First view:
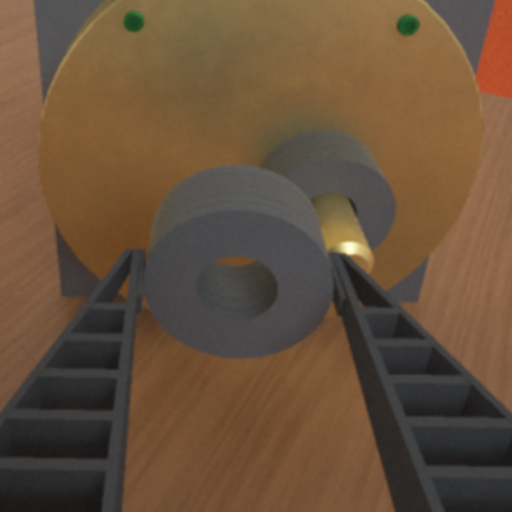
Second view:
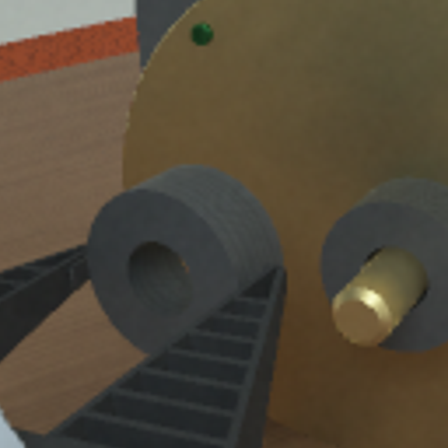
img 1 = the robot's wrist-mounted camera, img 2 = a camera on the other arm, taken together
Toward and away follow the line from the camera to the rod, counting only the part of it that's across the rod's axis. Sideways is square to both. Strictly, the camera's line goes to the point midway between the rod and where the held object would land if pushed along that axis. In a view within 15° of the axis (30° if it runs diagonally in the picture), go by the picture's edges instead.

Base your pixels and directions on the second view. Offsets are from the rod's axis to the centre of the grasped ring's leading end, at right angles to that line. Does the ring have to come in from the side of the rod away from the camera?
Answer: Yes
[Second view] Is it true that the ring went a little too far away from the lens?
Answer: Yes
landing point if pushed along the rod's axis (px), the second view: (227, 233)
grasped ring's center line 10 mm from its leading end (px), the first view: (236, 264)
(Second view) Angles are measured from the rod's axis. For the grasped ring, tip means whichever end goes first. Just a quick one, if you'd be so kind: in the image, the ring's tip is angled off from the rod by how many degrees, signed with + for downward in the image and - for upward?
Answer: +3.9°
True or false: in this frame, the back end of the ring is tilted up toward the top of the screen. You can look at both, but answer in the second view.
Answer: True
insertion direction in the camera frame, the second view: [0.35, -0.47, 0.81]
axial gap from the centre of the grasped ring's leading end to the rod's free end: 10 mm
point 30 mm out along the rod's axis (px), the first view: (381, 361)
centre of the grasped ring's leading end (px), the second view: (207, 249)
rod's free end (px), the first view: (347, 269)
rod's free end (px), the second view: (358, 320)
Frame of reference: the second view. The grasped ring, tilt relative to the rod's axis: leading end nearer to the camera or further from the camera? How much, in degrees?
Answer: 1.7 deg nearer
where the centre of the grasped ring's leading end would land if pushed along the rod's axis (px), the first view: (232, 213)
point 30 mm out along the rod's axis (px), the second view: (301, 384)
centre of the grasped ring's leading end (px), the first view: (235, 237)
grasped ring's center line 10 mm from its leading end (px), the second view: (181, 265)
